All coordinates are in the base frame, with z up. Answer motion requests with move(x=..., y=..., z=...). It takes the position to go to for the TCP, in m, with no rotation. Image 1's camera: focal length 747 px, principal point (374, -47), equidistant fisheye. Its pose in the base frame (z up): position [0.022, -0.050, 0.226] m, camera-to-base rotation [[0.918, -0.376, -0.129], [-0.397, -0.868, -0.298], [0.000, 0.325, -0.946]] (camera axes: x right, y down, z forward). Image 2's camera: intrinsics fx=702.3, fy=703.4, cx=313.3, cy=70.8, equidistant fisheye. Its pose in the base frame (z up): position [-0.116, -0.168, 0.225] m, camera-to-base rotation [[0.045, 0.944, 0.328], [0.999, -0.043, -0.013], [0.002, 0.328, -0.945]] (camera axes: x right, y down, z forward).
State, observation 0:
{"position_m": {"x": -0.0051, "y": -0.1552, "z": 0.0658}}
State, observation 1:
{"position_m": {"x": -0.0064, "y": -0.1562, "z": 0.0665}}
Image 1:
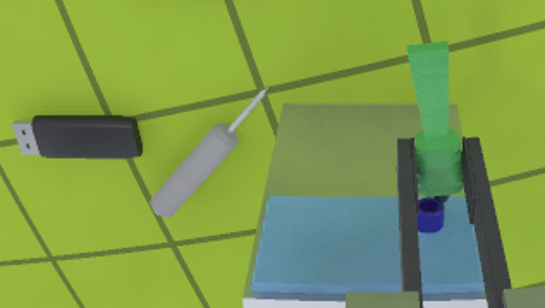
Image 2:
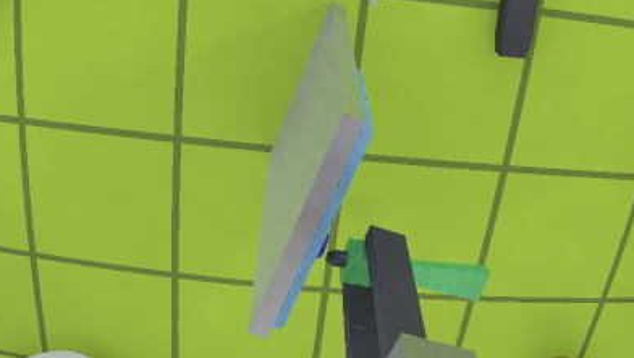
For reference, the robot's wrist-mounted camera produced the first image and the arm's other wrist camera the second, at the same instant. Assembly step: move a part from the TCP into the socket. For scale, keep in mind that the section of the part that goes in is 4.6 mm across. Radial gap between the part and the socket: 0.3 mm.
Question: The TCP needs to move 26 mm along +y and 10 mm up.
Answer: move(x=-0.0064, y=-0.1302, z=0.0765)
